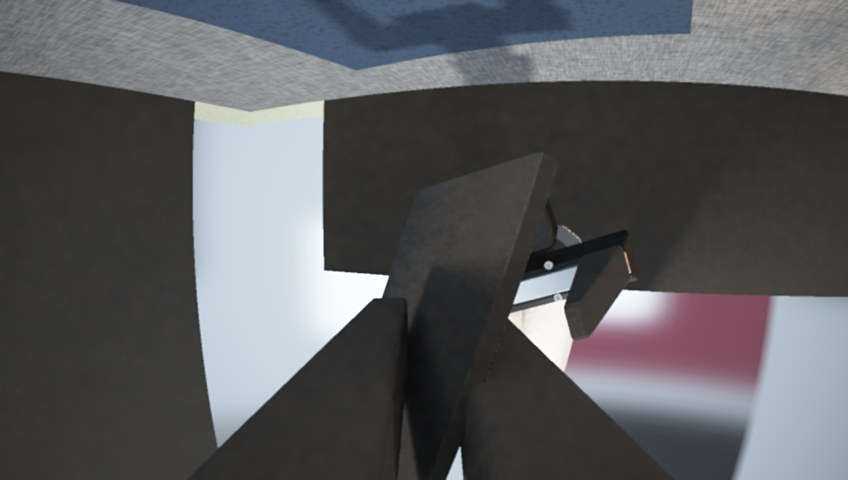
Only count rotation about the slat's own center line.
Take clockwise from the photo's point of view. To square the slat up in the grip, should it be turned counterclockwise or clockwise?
counterclockwise
